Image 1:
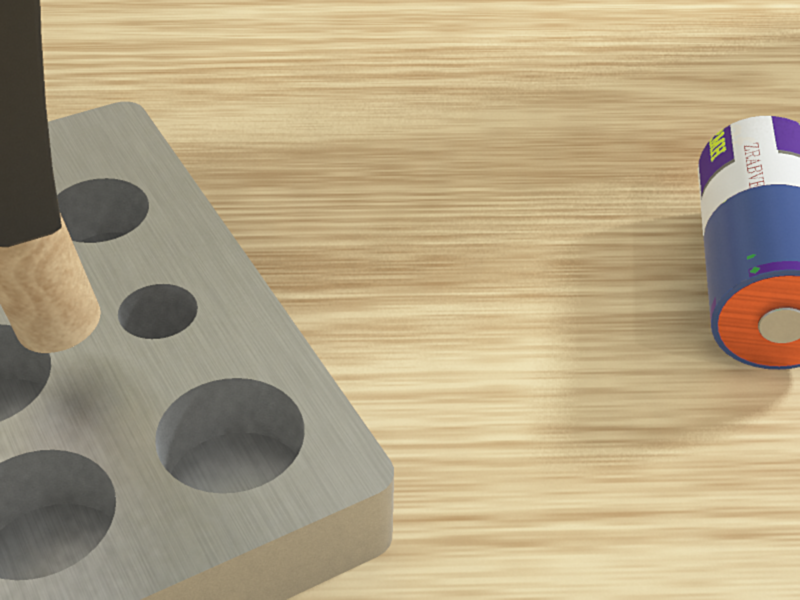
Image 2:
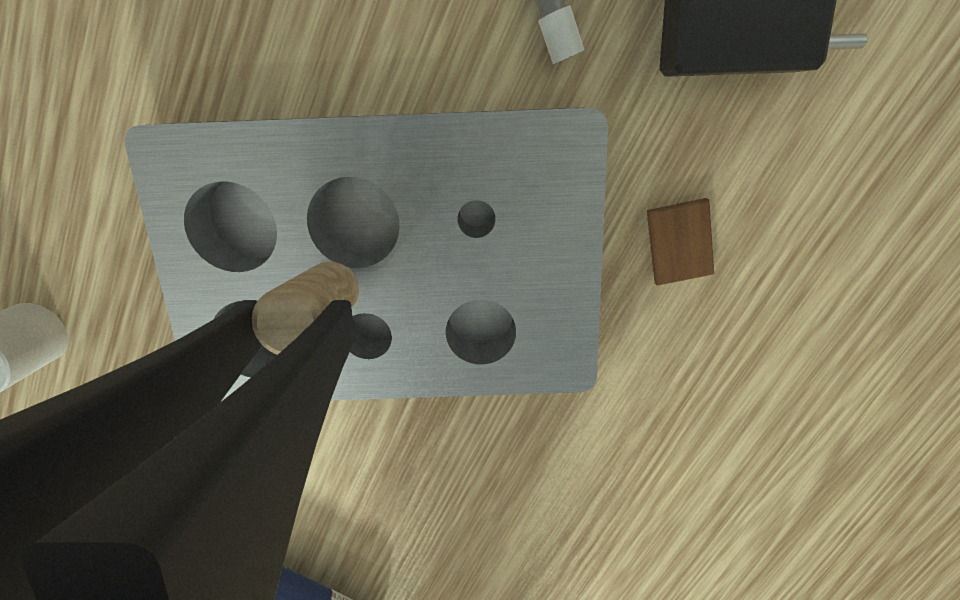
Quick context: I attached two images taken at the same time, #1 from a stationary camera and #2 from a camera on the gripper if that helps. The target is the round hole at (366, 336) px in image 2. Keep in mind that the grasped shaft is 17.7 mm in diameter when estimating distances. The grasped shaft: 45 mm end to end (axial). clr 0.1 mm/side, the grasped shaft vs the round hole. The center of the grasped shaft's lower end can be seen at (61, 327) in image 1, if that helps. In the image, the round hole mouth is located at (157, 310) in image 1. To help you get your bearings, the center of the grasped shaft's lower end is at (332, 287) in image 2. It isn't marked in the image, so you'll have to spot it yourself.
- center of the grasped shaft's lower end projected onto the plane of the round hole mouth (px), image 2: (341, 277)
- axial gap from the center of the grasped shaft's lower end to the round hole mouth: 11.1 mm
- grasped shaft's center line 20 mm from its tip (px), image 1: (30, 259)
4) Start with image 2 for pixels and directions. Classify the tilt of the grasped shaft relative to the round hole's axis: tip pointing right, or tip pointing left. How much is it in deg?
left, 1.1 deg
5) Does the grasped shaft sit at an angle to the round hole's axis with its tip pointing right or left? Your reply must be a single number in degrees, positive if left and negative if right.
1.1
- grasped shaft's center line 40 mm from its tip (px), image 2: (292, 319)
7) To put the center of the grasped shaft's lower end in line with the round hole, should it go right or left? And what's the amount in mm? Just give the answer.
right, 7.0 mm
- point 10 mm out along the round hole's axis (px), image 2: (360, 348)
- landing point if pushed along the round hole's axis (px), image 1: (70, 363)
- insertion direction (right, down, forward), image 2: [0.00, -0.34, 0.94]
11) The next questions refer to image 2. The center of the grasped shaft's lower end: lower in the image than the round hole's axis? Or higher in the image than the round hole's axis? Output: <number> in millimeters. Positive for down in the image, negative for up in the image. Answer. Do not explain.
-22.2
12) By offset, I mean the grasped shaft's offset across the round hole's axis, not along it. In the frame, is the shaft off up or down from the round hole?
up
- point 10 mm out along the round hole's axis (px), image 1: (152, 278)
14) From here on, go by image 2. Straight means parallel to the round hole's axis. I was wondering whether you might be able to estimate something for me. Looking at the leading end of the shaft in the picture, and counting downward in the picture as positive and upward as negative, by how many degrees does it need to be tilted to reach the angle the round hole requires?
-7.4°
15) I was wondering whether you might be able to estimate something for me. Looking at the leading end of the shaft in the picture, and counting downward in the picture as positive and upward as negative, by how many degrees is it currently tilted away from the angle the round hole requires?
+7.4°
